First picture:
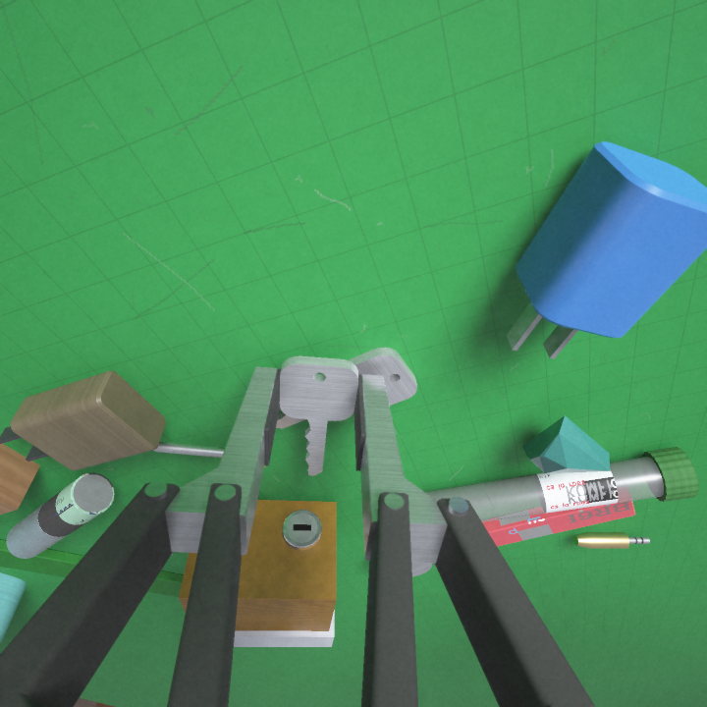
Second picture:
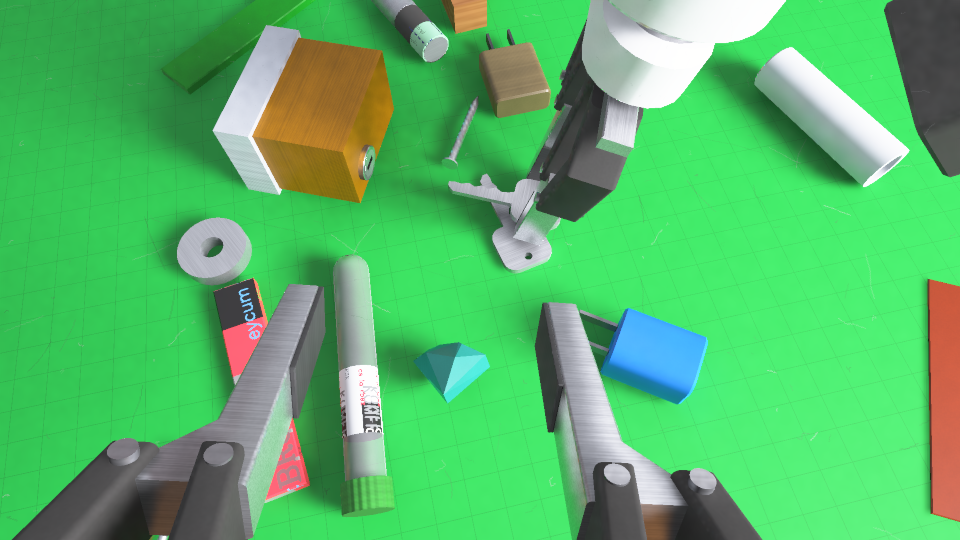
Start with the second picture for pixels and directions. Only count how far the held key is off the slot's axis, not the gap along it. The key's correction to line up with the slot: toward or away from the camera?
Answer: Toward
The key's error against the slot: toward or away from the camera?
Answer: Away
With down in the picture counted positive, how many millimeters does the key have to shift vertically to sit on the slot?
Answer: -3.7 mm
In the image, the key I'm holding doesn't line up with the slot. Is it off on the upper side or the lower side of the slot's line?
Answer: lower
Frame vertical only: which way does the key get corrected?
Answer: Toward the top
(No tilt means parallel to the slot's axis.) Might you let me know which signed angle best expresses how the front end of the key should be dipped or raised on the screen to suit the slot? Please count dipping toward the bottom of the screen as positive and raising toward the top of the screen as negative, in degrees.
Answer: +2.3°
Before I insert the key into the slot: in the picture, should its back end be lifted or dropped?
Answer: Lifted
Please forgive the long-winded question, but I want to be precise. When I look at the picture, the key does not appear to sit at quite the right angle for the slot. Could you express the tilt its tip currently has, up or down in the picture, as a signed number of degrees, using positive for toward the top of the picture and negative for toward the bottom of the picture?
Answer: +2.3°
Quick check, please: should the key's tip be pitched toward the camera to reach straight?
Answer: No
